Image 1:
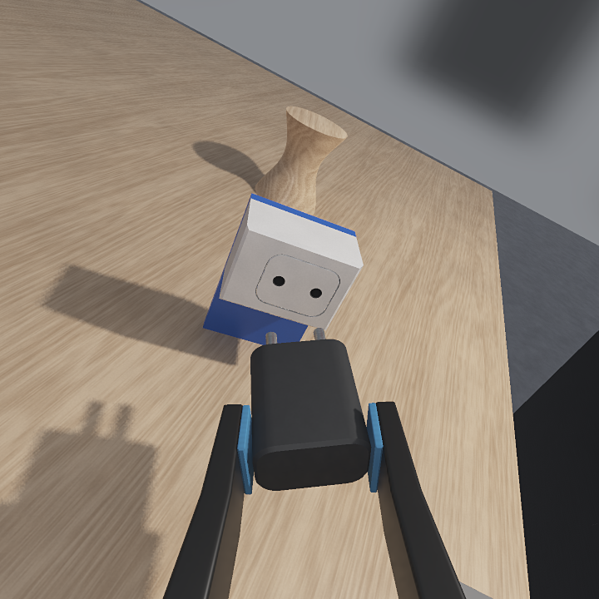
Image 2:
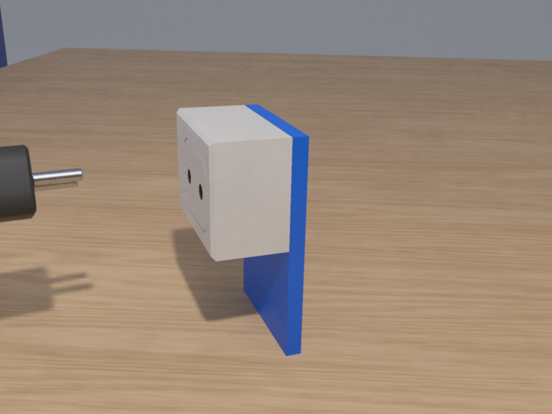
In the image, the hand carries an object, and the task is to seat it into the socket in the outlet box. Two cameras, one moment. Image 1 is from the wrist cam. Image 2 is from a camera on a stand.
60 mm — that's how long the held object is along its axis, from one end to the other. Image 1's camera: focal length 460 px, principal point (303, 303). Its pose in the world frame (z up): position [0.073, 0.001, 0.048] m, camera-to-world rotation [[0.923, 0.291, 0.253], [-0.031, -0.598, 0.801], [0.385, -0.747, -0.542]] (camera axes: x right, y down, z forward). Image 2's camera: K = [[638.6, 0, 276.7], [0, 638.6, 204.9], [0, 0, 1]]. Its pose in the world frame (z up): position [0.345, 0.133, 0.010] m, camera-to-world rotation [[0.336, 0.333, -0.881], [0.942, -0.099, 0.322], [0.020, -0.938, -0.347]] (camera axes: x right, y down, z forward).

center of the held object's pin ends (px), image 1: (294, 332)
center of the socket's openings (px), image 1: (297, 287)
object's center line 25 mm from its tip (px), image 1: (301, 380)
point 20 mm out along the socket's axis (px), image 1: (298, 313)
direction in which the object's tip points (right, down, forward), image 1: [-0.10, -0.62, 0.78]
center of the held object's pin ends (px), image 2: (79, 177)
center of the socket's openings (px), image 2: (194, 183)
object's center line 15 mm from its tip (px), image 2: (34, 182)
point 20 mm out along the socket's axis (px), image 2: (140, 188)
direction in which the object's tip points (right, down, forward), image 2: [0.91, -0.13, 0.39]
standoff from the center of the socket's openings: 40.4 mm
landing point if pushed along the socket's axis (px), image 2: (192, 168)
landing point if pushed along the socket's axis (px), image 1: (293, 276)

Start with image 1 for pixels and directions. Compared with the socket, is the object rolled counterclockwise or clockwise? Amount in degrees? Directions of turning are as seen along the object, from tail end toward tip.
24 degrees counterclockwise

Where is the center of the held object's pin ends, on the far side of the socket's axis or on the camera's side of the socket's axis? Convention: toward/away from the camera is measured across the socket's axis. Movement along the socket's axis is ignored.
camera's side

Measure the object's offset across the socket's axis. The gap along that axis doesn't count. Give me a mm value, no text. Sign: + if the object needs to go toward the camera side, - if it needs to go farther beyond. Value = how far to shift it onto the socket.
-6.0

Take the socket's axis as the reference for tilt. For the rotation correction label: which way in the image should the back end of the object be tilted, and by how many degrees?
Left, 4°

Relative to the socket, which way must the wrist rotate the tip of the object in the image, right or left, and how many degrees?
Right, 4 degrees

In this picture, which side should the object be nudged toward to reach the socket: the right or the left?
It should be nudged toward the right.

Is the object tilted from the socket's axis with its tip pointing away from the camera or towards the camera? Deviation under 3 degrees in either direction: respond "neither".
neither

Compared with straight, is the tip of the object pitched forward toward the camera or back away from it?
The tip is pitched forward toward the camera.
